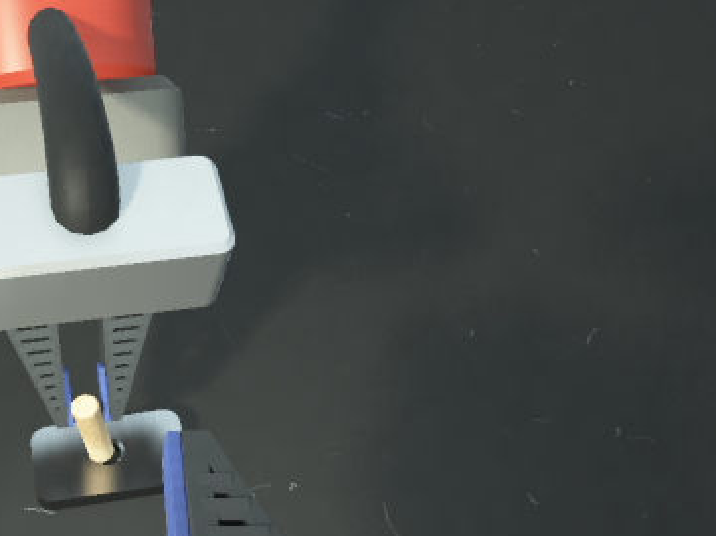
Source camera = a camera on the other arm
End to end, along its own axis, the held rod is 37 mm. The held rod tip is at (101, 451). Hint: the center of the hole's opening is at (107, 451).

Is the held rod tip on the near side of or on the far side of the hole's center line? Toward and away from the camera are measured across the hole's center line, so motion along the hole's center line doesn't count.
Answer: near side
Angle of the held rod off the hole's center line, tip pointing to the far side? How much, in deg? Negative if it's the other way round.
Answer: 6
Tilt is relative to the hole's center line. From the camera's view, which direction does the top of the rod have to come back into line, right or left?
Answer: Right
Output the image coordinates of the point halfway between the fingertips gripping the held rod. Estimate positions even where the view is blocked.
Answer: (88, 421)
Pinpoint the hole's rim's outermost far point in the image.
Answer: (106, 440)
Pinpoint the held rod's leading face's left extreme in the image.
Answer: (90, 453)
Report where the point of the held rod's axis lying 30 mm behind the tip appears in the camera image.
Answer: (87, 414)
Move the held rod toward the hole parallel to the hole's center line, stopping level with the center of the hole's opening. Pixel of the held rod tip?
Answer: (101, 454)
